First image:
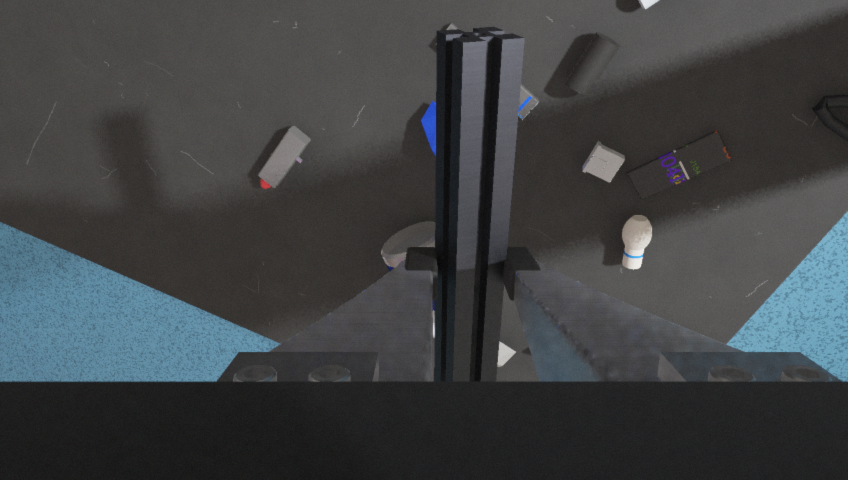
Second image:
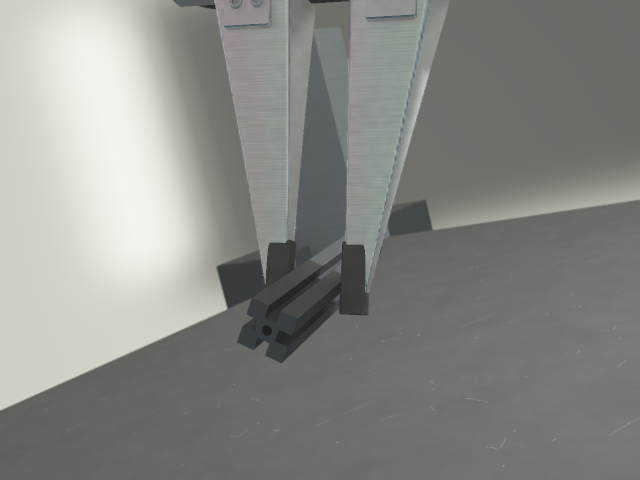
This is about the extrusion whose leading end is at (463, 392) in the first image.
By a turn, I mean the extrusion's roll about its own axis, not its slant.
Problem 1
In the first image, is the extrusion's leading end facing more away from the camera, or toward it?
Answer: Away

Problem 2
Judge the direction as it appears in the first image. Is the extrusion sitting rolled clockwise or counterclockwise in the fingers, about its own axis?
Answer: Counterclockwise
